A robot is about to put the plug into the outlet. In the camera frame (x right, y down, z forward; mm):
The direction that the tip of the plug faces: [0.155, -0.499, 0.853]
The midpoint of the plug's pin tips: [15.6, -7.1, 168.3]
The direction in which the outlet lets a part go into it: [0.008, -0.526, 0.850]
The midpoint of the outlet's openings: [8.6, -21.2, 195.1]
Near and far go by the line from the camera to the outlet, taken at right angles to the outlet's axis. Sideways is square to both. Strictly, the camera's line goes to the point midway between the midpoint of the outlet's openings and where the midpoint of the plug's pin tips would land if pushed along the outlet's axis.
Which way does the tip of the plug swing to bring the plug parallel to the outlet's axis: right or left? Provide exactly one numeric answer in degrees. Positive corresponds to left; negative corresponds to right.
+8.2

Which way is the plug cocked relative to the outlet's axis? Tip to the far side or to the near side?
far side

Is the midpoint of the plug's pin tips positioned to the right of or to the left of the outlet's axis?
right

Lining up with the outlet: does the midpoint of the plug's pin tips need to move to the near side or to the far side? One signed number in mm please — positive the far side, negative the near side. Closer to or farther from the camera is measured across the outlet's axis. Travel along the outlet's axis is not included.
+1.2
